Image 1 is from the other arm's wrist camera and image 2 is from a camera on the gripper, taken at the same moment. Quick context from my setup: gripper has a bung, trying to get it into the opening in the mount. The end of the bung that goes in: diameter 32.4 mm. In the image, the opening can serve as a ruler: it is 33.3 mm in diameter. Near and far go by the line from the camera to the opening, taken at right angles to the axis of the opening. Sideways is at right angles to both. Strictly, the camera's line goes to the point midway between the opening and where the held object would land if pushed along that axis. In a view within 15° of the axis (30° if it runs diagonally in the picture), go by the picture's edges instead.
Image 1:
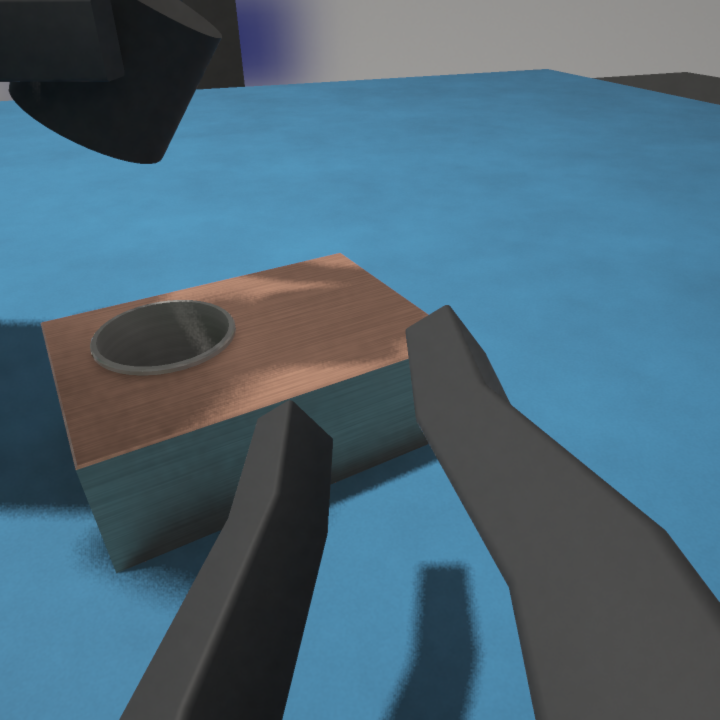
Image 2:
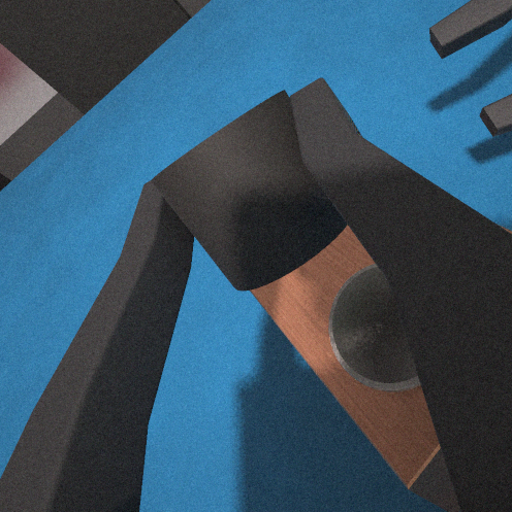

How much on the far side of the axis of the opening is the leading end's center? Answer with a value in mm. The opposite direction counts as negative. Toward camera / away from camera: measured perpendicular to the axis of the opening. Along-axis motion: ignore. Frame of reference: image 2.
-4.6
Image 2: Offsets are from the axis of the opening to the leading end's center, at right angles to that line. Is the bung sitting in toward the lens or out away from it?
in
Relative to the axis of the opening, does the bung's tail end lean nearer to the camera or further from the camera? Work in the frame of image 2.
Further
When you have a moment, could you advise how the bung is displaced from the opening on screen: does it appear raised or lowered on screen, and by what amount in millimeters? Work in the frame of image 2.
Lowered, 2.9 mm
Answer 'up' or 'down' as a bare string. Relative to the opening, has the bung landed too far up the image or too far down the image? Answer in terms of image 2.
down
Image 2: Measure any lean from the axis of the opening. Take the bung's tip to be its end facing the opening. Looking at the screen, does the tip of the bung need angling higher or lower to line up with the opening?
Higher
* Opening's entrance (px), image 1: (164, 331)
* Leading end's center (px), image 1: (91, 122)
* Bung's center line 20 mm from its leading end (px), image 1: (122, 27)
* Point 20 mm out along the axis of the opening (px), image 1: (147, 259)
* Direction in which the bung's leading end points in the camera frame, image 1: [-0.51, 0.73, 0.45]
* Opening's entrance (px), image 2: (385, 318)
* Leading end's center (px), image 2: (292, 244)
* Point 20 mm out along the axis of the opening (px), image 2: (353, 286)
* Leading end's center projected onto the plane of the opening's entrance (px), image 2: (390, 337)
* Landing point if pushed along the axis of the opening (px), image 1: (144, 330)
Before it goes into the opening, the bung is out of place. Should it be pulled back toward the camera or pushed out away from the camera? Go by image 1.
Pulled back
